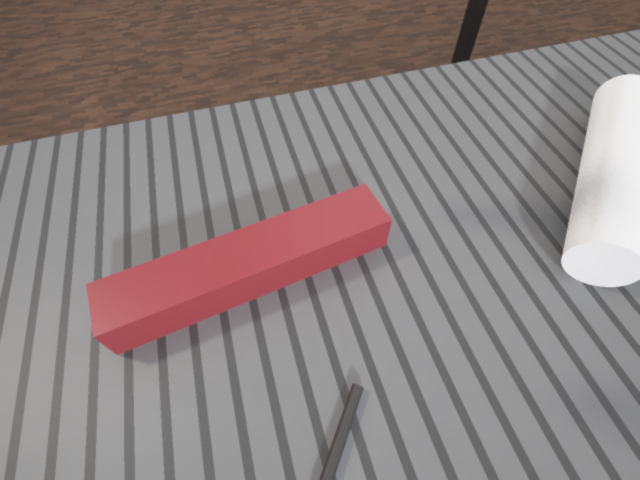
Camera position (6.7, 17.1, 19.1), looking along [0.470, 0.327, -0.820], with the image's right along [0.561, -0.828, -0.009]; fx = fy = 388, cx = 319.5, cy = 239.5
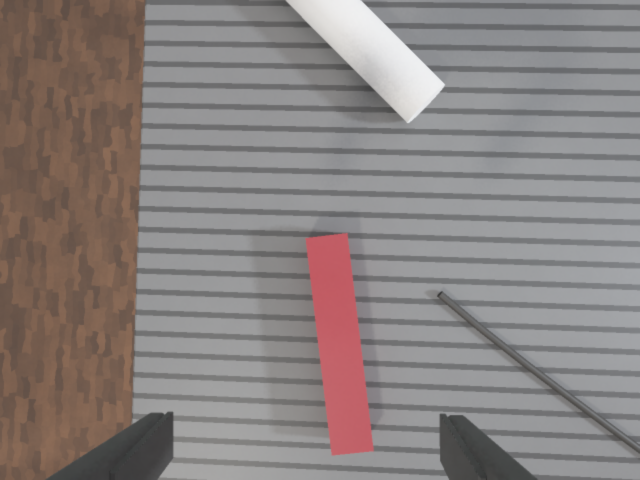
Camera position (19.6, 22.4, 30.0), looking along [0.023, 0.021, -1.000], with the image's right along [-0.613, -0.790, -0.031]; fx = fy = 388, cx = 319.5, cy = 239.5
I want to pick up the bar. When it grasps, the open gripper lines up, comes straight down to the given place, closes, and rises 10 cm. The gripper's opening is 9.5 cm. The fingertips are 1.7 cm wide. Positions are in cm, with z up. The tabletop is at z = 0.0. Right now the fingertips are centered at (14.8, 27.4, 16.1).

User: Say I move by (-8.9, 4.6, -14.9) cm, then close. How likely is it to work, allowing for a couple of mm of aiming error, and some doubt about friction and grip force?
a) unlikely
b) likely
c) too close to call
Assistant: a

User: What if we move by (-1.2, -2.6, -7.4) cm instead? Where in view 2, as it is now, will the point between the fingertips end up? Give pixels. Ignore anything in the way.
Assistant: (364, 356)

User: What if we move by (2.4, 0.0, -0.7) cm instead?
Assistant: (266, 375)
